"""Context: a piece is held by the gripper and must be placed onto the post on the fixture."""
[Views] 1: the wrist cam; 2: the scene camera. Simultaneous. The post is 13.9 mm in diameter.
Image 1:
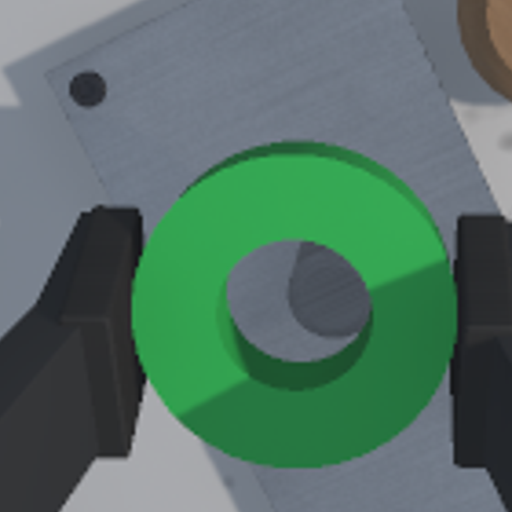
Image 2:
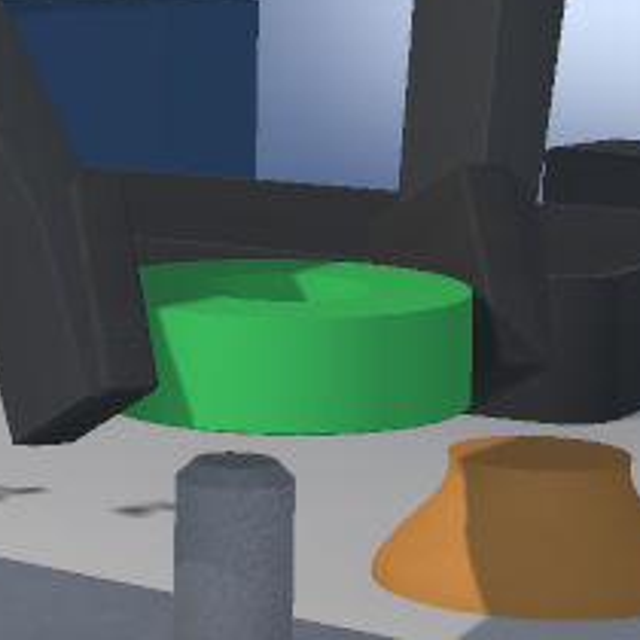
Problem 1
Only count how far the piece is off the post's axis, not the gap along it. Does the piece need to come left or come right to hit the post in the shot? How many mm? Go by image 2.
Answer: Left, 5.1 mm

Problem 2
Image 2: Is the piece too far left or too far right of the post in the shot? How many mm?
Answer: Right, 5.1 mm

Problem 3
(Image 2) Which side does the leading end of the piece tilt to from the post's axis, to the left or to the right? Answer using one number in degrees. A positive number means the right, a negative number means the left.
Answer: 1
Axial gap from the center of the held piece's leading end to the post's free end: 7.3 mm

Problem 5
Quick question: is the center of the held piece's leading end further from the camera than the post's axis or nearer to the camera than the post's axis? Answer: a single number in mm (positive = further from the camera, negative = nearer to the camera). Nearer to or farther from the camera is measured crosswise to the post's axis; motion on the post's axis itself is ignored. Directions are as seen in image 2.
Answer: -0.3
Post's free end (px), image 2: (235, 460)
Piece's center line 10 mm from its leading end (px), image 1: (295, 310)
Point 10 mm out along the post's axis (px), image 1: (330, 315)
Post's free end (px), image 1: (333, 297)
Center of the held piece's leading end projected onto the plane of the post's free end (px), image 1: (303, 279)
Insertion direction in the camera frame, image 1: [0.01, -0.22, 0.98]
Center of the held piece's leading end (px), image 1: (300, 291)
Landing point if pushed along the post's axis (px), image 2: (280, 461)
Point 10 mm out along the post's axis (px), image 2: (236, 374)
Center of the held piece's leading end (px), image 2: (281, 399)
